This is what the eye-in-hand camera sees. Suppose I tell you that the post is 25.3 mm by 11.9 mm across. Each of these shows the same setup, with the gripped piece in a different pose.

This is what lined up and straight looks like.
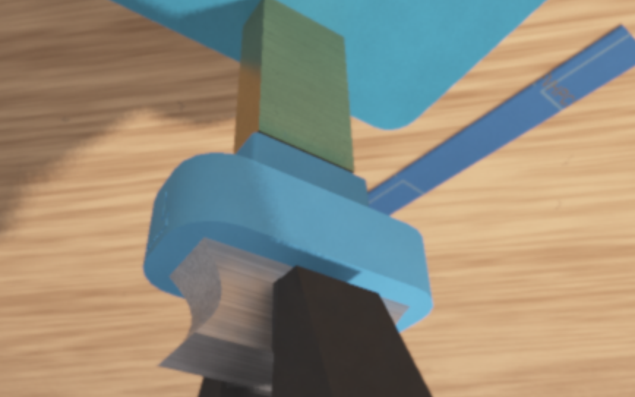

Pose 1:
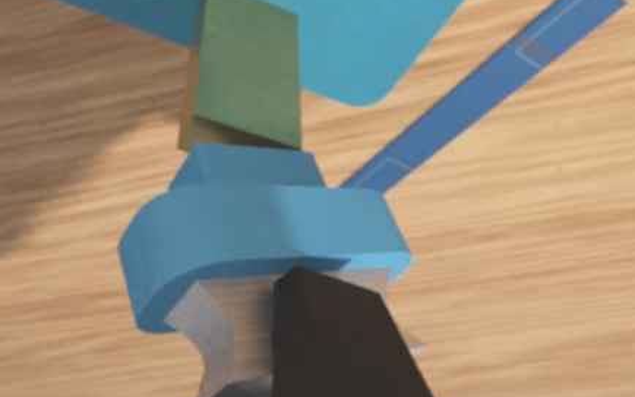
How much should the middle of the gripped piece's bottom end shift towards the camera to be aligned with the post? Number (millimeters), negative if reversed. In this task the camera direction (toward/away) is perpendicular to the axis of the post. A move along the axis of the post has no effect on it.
-0.7
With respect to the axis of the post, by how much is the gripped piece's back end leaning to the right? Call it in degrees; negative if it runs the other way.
19.3
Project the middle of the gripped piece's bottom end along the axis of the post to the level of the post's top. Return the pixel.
(242, 147)
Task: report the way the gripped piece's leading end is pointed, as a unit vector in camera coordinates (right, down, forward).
[-0.33, -0.84, 0.43]

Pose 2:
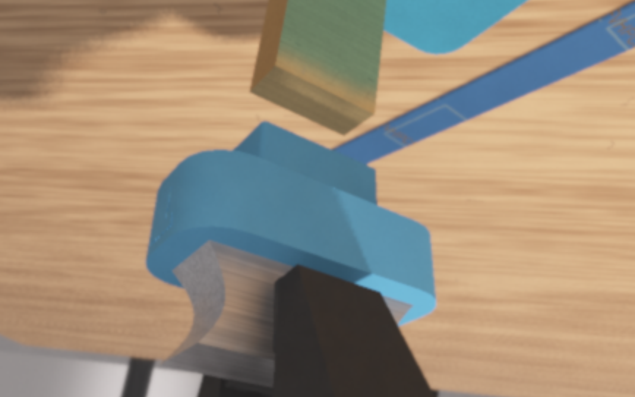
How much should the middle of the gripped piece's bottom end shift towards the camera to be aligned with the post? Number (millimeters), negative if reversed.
4.4
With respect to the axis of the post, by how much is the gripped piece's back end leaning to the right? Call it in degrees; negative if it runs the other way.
5.8
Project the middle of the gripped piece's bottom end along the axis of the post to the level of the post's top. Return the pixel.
(309, 114)
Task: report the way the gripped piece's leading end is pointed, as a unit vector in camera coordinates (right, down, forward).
[0.03, -0.87, 0.50]

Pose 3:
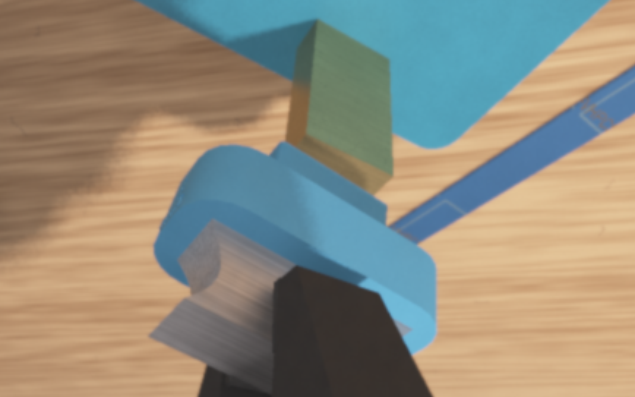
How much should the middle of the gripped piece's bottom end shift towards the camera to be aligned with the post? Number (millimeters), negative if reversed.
-4.8
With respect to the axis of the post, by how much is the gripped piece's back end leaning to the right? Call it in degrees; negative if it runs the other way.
-4.8
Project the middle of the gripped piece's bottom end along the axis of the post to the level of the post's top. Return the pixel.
(320, 155)
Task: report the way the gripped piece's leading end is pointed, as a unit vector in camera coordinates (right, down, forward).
[0.16, -0.71, 0.69]

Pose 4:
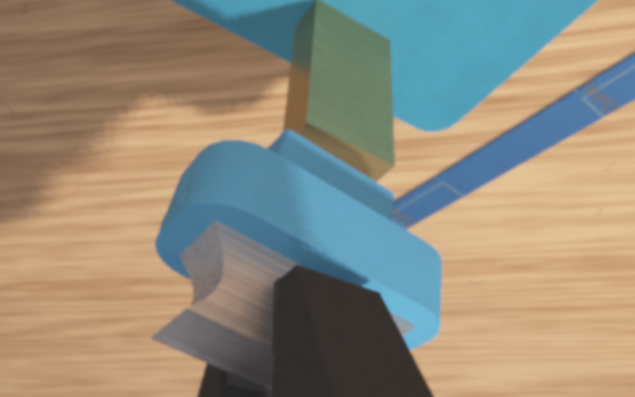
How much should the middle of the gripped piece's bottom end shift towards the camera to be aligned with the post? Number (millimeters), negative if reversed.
-5.4
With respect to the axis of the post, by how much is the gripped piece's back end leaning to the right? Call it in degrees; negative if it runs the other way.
-6.0
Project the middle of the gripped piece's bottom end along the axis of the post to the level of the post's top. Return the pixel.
(324, 142)
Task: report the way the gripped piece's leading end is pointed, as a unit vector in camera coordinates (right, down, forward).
[0.18, -0.77, 0.61]

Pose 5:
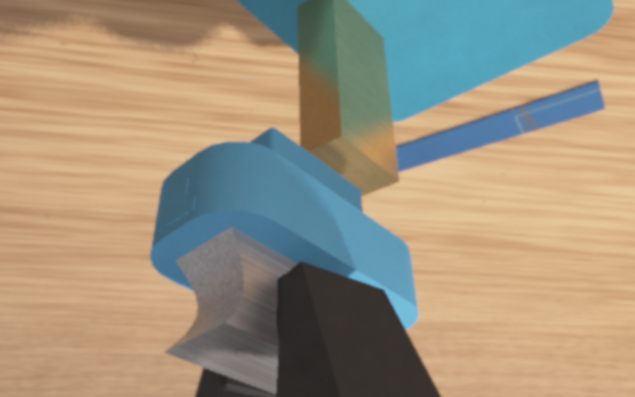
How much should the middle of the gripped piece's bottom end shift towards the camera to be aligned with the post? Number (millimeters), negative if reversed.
-10.6
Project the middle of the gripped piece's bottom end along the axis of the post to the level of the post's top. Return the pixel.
(293, 146)
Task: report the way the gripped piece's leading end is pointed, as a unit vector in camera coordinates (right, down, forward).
[0.00, -0.81, 0.59]
